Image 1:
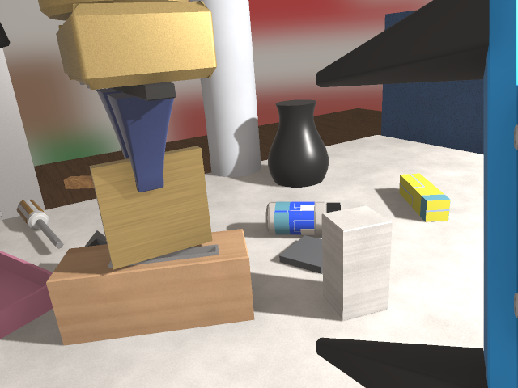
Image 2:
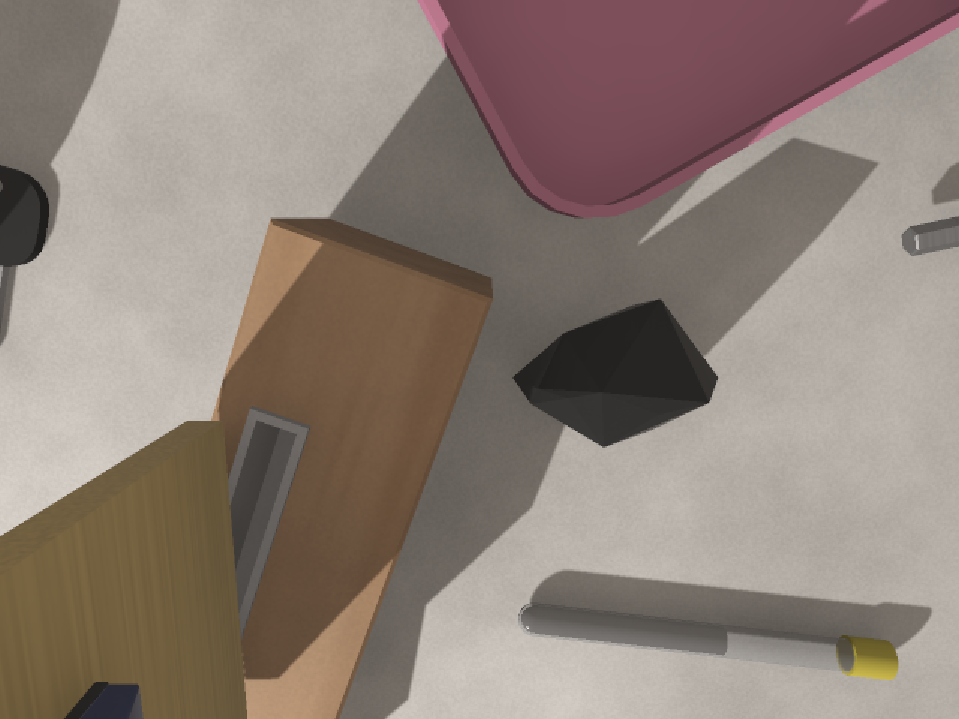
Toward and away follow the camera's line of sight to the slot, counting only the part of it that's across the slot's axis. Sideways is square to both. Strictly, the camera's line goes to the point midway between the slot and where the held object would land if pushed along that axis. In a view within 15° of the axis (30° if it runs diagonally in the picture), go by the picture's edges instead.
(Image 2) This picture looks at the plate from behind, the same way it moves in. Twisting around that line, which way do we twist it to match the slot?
Clockwise.
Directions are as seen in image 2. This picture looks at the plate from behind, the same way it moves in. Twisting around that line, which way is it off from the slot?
Counterclockwise.
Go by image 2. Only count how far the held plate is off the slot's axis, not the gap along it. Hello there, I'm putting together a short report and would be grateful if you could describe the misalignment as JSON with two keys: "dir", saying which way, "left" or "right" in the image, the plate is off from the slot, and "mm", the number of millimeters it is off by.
{"dir": "left", "mm": 1.5}
